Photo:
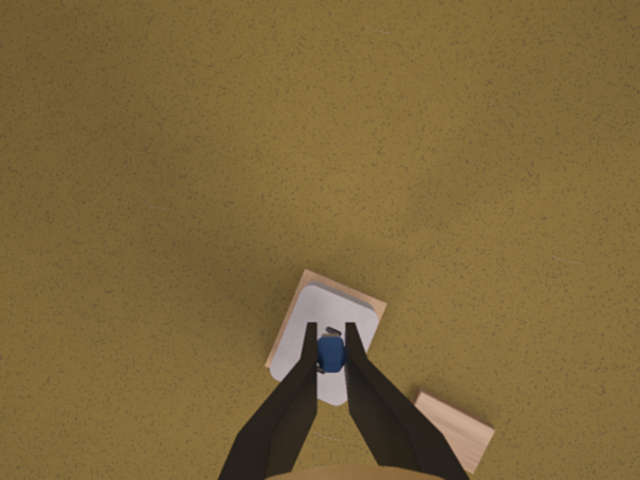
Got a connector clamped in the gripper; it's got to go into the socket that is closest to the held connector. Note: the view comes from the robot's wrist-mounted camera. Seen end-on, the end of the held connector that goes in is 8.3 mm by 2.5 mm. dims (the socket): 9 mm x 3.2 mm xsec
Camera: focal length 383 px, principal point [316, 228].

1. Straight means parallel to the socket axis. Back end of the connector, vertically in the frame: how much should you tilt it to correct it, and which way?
16°, up

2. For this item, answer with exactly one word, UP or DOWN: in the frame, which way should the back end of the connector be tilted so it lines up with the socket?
UP

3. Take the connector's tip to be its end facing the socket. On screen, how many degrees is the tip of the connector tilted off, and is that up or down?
16°, up

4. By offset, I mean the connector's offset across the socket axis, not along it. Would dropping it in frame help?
Yes

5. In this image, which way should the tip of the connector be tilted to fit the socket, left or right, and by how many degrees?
Right, 4 degrees

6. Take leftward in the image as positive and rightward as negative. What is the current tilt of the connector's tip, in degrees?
4°

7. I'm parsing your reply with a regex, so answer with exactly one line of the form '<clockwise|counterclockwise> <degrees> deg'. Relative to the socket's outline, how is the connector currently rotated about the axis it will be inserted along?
counterclockwise 22 deg

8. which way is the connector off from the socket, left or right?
left
